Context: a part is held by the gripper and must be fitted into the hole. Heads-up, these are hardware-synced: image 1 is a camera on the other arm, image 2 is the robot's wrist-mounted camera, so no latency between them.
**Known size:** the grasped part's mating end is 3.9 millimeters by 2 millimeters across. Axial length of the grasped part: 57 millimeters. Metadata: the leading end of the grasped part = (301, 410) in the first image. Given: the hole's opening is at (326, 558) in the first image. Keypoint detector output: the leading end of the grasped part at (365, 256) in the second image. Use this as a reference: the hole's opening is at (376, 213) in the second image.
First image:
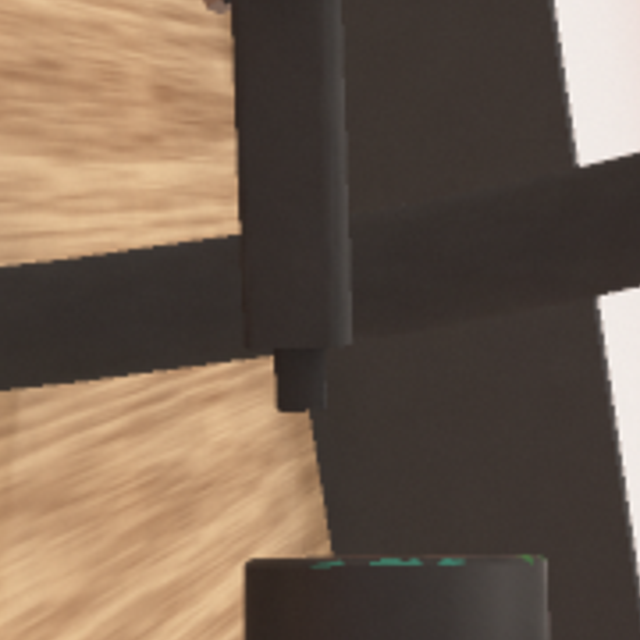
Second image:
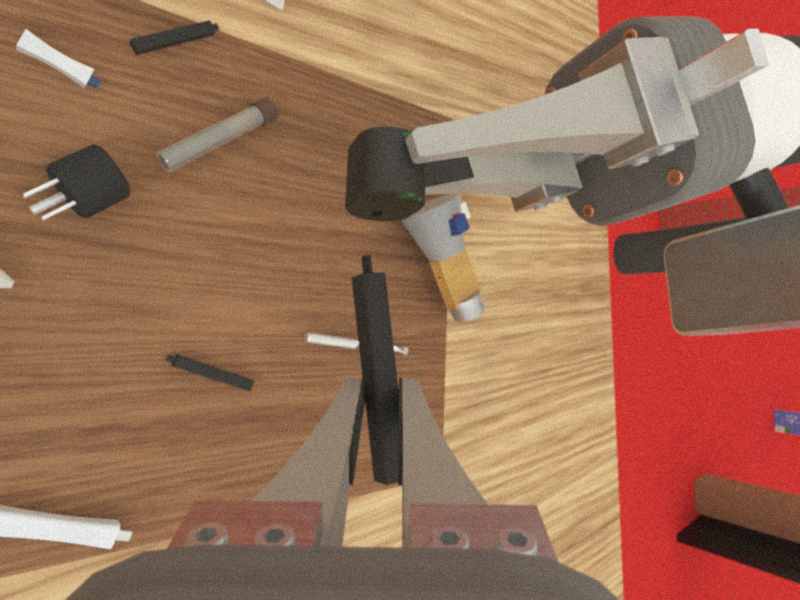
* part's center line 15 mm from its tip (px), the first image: (294, 211)
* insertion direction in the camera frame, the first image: [0.01, 1.00, -0.08]
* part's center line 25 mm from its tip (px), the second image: (376, 353)
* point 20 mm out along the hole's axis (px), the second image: (373, 289)
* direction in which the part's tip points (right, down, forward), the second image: [-0.12, -0.99, 0.08]
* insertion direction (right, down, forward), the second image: [0.03, -0.99, 0.16]
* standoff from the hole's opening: 11.1 mm
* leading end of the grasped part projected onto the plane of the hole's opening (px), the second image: (367, 214)
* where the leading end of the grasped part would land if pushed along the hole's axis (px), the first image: (302, 558)

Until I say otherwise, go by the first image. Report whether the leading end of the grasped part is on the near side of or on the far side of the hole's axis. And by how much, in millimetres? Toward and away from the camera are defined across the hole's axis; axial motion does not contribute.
far side, 1.8 mm

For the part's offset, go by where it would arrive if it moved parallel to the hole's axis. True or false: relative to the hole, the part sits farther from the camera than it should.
True

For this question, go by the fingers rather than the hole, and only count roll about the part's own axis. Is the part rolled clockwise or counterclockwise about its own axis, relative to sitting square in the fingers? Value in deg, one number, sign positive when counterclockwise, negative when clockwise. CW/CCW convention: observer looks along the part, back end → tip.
-31

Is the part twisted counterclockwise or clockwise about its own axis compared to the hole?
clockwise

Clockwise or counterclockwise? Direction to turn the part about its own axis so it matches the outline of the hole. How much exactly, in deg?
counterclockwise, 7°

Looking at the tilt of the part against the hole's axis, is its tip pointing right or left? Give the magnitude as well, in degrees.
right, 2°

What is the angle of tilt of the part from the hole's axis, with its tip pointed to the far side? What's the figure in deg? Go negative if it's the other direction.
10

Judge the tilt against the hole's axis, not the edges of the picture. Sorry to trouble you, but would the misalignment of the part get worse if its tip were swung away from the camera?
Yes

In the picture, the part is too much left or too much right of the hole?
Too much left

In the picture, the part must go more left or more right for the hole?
More right

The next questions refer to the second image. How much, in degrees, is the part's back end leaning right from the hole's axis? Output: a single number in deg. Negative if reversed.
9

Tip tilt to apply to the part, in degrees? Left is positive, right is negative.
-9°
